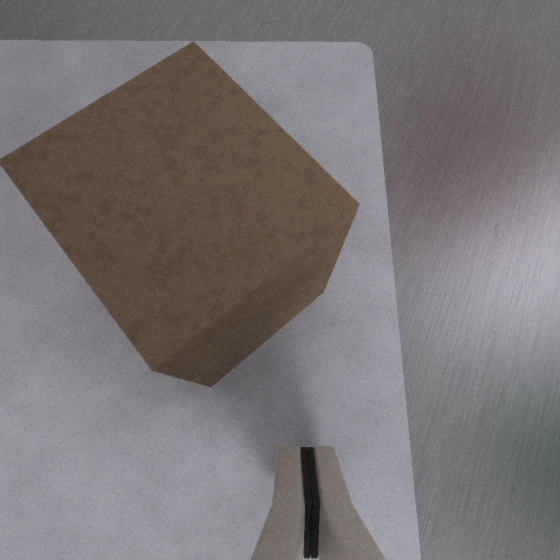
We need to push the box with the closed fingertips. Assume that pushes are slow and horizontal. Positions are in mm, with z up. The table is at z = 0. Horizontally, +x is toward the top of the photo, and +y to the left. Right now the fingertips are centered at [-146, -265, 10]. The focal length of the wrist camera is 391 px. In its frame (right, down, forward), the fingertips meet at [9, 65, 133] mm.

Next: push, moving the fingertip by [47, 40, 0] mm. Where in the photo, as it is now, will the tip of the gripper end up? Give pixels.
[197, 334]

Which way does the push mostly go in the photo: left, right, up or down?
up

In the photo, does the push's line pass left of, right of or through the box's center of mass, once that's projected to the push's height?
Left of it

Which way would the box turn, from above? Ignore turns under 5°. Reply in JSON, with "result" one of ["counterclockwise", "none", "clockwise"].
{"result": "clockwise"}
